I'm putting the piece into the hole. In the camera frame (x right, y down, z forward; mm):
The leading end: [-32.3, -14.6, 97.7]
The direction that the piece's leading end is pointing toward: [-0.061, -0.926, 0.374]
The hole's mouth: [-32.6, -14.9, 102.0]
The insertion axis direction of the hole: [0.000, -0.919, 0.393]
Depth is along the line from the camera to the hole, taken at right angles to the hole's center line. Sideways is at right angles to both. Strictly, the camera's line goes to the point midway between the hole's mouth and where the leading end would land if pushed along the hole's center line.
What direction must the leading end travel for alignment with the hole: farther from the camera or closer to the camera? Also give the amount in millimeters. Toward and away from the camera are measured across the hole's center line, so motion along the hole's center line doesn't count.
farther, 3.8 mm
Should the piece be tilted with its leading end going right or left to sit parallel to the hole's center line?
right
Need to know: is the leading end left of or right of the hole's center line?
left
